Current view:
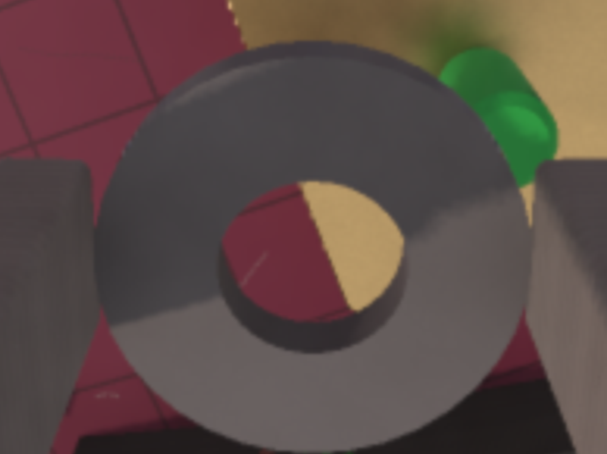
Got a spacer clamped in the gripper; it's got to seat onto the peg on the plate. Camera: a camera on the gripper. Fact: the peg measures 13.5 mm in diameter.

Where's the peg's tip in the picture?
[509, 145]
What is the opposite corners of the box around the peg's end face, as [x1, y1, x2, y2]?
[469, 106, 549, 183]
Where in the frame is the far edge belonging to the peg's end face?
[518, 182]
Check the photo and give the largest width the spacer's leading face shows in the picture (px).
413 px
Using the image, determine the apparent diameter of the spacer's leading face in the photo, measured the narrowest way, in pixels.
376 px
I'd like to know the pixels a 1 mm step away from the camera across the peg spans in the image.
7.3
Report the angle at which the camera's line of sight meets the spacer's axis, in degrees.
23.5 deg
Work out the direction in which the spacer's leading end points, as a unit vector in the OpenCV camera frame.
[0.00, -0.16, 0.99]
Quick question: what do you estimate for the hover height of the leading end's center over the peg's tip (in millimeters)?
28.3 mm
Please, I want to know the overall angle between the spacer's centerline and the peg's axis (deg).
0.0 deg
